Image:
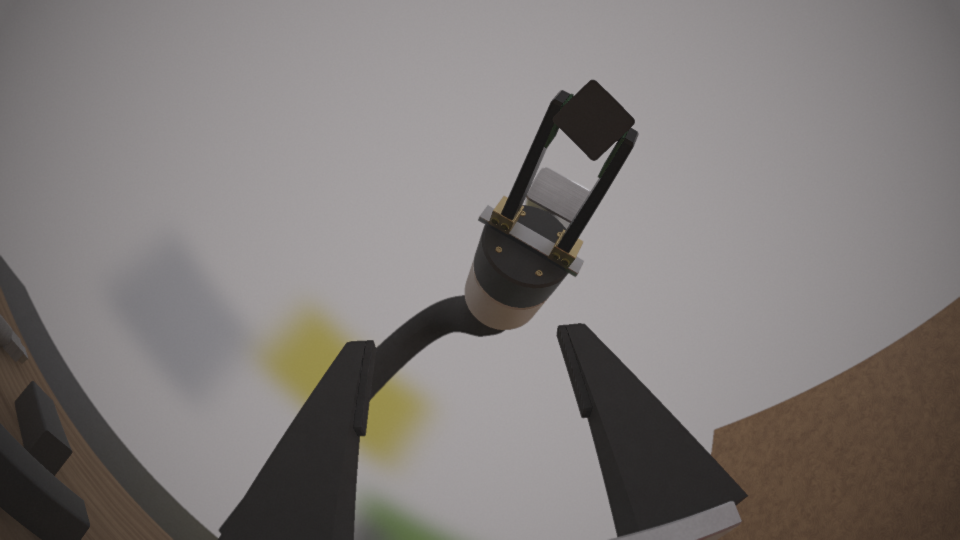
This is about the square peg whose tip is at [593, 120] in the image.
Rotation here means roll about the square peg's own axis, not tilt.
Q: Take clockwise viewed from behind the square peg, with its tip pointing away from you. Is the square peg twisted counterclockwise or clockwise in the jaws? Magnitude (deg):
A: Counterclockwise, 17°

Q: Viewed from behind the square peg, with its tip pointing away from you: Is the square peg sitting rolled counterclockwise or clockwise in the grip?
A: Counterclockwise

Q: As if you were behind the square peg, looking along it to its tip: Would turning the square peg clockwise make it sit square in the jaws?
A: Yes

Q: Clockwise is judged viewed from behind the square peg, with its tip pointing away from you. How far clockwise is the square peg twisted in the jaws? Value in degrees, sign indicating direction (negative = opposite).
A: -17
